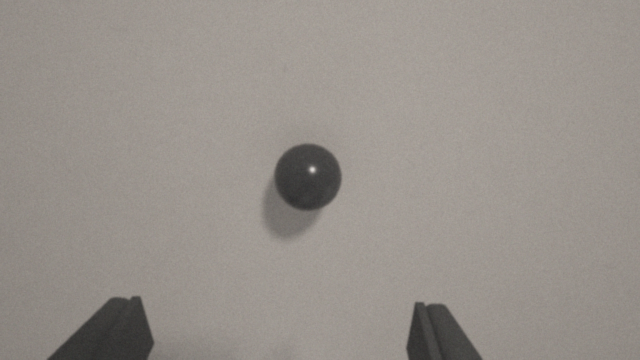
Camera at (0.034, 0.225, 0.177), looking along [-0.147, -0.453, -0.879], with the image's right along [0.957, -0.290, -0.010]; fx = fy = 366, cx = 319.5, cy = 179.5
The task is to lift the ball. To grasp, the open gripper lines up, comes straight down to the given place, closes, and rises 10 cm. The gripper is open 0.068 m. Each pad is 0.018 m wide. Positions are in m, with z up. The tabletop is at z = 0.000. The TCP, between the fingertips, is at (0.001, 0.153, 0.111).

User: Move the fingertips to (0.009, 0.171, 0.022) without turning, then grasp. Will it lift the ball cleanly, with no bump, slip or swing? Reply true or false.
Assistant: false
